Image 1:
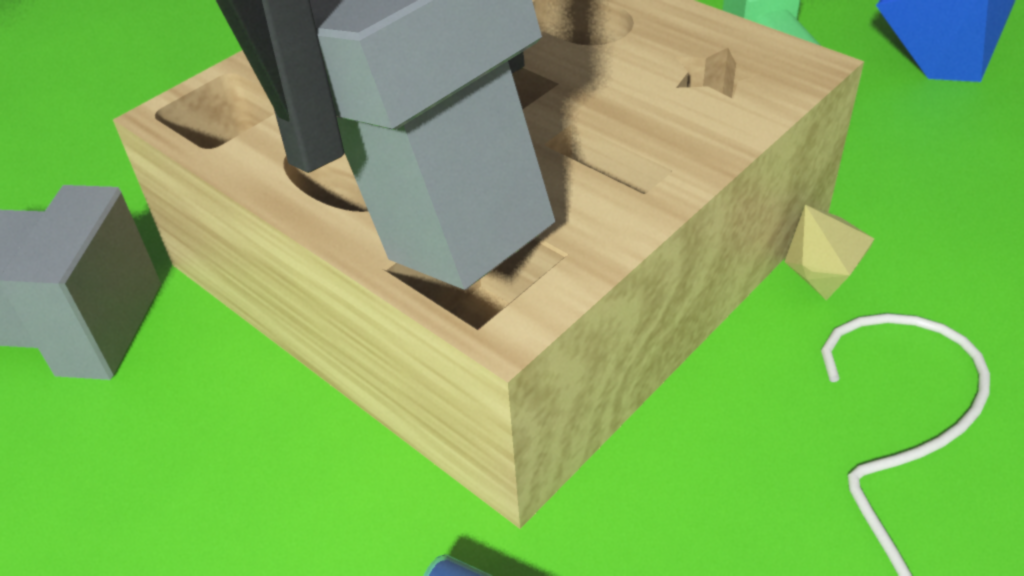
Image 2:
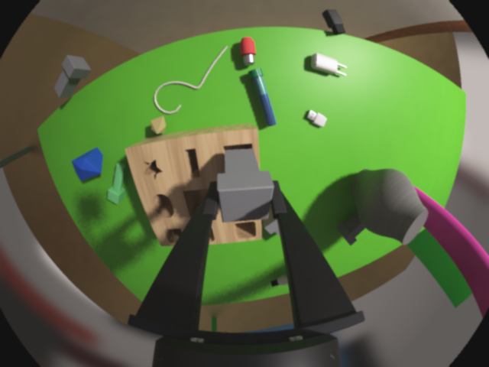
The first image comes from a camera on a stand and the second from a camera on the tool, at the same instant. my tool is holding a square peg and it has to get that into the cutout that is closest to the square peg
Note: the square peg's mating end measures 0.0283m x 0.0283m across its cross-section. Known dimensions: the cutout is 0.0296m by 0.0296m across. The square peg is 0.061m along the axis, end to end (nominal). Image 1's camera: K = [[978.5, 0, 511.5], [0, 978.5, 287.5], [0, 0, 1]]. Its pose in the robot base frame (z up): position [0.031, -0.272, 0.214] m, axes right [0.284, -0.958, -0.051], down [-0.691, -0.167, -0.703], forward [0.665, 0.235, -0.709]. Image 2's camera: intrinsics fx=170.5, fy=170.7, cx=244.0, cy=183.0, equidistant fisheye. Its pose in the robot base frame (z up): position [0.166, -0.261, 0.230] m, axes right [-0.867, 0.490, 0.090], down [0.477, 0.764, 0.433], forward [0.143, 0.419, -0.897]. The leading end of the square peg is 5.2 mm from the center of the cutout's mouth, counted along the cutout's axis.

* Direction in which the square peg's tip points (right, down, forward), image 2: [-0.11, -0.68, 0.72]
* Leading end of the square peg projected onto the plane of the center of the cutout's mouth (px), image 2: (238, 158)
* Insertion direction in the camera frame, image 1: [0.05, 0.70, 0.71]
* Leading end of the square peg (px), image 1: (471, 244)
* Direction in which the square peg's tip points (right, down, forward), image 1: [0.27, 0.80, 0.53]
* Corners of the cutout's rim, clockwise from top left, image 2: (223, 146), (251, 143), (253, 170), (226, 172)
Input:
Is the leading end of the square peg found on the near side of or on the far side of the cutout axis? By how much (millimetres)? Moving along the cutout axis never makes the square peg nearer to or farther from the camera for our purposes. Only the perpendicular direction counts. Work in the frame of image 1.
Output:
0.2 mm to the far side
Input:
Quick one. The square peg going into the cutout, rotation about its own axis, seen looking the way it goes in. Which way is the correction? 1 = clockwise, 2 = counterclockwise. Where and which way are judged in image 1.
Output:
2
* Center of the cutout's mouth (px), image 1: (475, 261)
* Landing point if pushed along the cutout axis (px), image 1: (473, 261)
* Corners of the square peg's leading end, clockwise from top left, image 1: (396, 261), (476, 205), (550, 226), (466, 289)
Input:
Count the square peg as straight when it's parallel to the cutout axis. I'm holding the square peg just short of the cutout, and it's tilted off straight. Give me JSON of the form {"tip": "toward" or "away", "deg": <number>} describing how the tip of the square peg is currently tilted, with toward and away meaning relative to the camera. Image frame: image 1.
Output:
{"tip": "toward", "deg": 13}
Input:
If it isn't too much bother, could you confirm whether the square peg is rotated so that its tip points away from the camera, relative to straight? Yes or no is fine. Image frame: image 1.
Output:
No
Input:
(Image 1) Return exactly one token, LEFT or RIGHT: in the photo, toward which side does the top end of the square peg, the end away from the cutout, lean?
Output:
LEFT
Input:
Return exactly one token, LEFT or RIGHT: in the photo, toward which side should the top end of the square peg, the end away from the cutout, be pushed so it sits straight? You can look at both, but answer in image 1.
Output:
RIGHT
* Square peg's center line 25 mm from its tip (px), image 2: (241, 176)
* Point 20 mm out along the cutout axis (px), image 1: (468, 195)
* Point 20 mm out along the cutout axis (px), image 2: (239, 164)
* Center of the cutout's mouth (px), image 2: (238, 158)
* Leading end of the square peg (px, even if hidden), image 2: (239, 160)
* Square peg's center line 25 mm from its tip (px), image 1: (438, 148)
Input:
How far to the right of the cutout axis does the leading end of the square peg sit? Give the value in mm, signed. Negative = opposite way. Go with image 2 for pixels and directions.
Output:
0.1
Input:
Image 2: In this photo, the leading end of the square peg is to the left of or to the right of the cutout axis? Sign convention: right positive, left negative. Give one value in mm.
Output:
0.1
